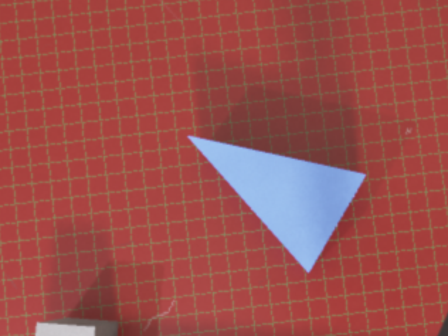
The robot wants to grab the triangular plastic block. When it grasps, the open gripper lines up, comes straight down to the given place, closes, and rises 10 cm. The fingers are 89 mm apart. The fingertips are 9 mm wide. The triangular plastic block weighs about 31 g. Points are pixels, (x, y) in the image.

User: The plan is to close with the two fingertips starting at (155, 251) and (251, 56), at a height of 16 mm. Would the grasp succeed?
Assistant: Yes
